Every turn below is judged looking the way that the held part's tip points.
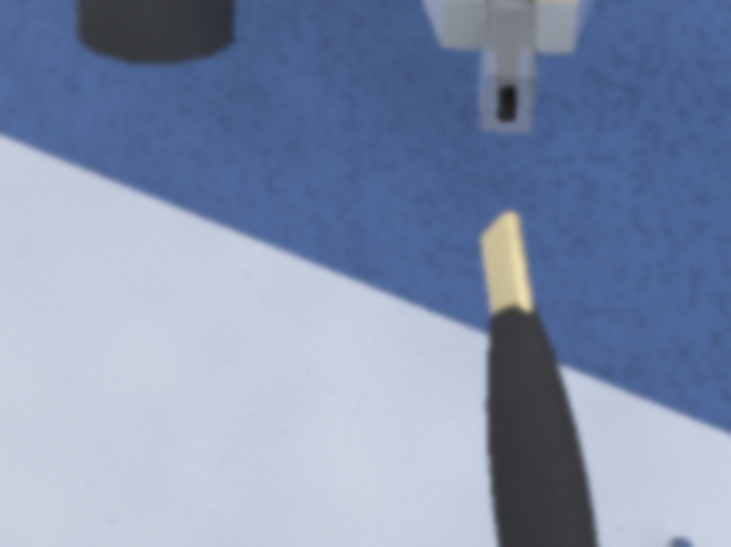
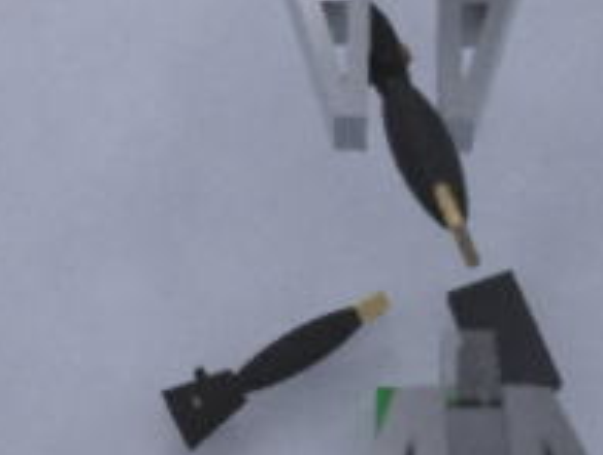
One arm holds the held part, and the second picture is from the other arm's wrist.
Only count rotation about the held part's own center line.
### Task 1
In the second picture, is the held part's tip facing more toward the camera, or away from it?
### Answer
Toward

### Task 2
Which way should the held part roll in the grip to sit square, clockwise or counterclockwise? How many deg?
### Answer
Counterclockwise, 24 degrees
